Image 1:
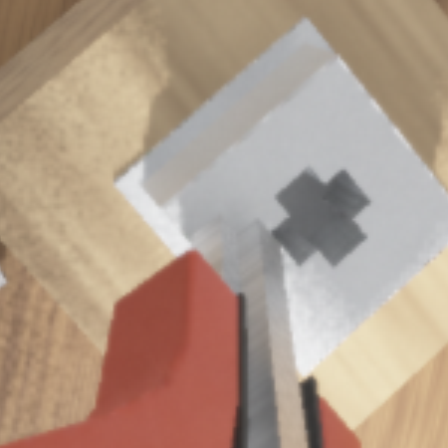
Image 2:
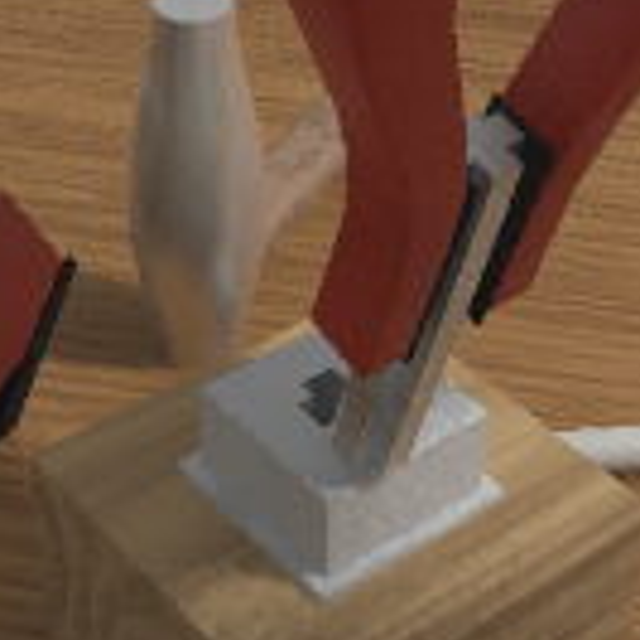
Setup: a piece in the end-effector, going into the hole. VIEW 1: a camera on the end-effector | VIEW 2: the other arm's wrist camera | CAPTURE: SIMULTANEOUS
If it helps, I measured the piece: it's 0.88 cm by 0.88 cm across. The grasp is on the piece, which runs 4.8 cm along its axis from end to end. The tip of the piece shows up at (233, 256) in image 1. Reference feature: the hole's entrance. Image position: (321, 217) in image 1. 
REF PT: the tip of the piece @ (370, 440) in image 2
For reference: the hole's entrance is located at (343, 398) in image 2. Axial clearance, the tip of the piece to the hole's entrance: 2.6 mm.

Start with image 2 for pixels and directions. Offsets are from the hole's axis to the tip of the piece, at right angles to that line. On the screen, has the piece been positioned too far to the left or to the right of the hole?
It has been positioned too far to the right.
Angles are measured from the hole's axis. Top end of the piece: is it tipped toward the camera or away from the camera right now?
toward
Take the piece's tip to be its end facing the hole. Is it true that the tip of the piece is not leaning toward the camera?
Yes
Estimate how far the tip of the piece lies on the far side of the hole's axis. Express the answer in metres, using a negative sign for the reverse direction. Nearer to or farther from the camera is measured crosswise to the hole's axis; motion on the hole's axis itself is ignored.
-0.010
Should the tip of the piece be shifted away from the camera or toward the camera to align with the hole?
away
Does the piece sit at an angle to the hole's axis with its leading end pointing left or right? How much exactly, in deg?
left, 10°
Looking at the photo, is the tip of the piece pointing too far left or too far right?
It's pointing too far left.
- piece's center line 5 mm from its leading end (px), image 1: (235, 277)
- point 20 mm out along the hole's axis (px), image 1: (385, 264)
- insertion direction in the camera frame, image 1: [-0.23, -0.08, 0.97]
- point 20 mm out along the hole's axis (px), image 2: (348, 259)
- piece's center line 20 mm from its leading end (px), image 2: (411, 327)
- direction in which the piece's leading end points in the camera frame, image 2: [-0.18, 0.67, 0.72]
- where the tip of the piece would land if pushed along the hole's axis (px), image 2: (369, 457)
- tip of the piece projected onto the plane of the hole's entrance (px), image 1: (228, 250)
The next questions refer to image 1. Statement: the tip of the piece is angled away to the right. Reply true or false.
true
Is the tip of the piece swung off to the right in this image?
Yes.
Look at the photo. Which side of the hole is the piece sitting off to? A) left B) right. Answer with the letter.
A
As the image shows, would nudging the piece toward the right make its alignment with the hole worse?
No
